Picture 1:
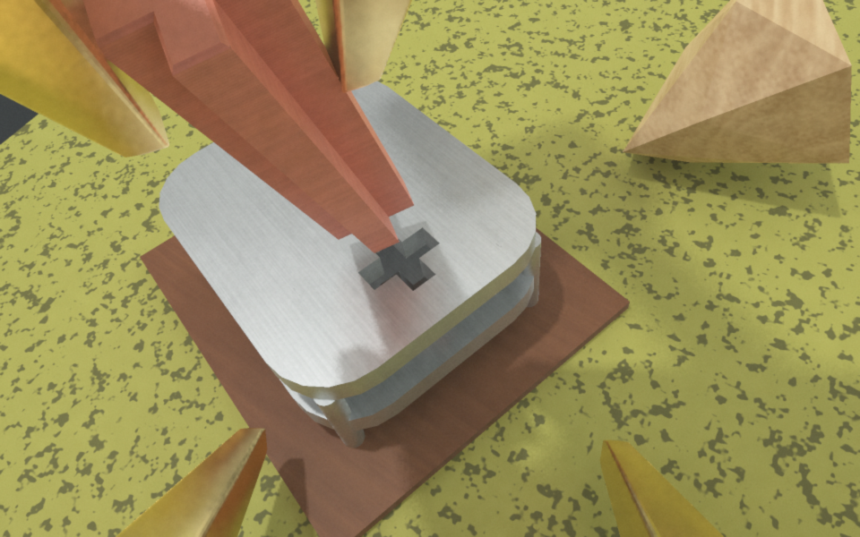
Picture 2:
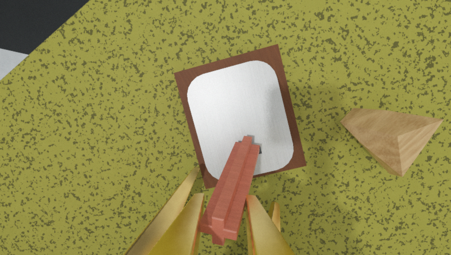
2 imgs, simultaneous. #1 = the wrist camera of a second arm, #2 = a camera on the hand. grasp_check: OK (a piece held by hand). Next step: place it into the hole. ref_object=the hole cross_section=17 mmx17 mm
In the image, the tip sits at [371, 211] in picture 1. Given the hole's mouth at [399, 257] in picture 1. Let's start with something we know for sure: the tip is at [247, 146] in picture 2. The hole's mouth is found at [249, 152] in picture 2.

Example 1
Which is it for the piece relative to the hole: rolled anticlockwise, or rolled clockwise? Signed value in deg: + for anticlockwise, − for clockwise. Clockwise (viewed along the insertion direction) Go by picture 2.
-19.0
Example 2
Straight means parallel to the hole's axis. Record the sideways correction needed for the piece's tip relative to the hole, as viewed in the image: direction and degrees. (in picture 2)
Left, 11.7°
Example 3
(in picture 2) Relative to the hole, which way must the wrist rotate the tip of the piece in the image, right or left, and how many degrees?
Left, 11.7 degrees
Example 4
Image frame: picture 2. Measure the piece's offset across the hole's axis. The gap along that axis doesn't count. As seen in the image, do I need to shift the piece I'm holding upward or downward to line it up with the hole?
downward
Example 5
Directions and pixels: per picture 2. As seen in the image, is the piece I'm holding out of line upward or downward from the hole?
upward
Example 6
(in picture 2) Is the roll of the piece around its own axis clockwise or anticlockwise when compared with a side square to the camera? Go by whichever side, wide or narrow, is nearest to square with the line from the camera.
anticlockwise
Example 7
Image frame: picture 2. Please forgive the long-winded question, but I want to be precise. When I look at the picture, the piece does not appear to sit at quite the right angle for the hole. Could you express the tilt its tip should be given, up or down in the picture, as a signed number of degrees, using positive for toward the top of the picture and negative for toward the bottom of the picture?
-21.0°
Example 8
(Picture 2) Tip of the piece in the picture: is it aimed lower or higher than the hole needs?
higher
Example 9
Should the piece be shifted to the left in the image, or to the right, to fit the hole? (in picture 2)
It should be shifted to the right.
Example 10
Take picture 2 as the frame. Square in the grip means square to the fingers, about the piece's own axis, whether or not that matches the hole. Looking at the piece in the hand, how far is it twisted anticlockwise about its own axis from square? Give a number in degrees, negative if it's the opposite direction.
0.7
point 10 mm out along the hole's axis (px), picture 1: [390, 227]
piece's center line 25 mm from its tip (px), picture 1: [333, 167]
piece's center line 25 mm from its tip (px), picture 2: [239, 168]
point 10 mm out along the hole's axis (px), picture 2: [250, 155]
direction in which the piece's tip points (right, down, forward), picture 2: [0.26, -0.45, 0.85]
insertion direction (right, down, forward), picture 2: [0.06, -0.11, 0.99]
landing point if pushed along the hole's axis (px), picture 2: [247, 144]
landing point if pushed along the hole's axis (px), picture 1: [381, 241]
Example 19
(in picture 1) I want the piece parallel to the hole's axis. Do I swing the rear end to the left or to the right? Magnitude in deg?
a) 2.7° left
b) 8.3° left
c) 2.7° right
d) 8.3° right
d
